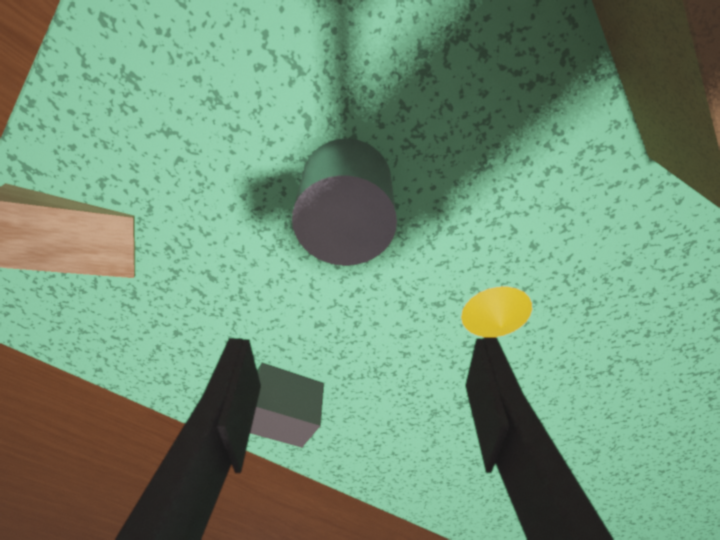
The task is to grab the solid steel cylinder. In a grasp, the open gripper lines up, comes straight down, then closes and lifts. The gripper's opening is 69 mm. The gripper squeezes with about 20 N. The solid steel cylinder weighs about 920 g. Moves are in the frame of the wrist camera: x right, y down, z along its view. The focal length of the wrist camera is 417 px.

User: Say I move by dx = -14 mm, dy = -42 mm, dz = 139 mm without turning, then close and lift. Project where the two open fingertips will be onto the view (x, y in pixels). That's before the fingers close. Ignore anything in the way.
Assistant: (288, 252) and (393, 251)

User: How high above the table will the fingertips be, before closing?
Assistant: 14 mm

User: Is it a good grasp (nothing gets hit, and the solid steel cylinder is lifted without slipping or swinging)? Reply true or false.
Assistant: false
